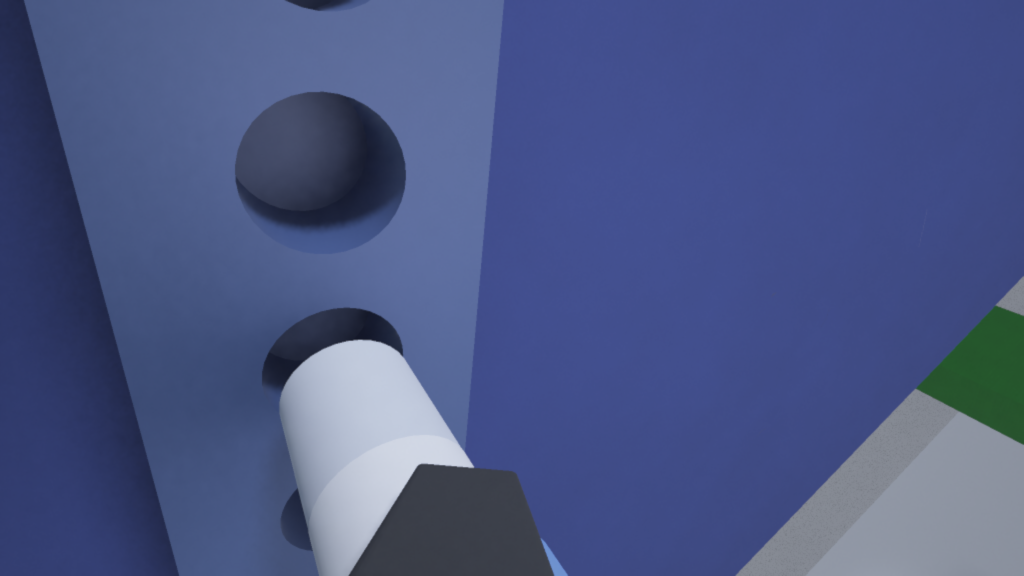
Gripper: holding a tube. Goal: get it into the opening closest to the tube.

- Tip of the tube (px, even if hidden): [347, 392]
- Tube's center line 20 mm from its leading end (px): [389, 488]
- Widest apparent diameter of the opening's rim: 146 px
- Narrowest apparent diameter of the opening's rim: 110 px
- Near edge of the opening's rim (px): [313, 314]
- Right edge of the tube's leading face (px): [401, 367]
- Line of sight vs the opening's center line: 36°
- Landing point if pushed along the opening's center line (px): [337, 368]
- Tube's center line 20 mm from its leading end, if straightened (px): [389, 488]
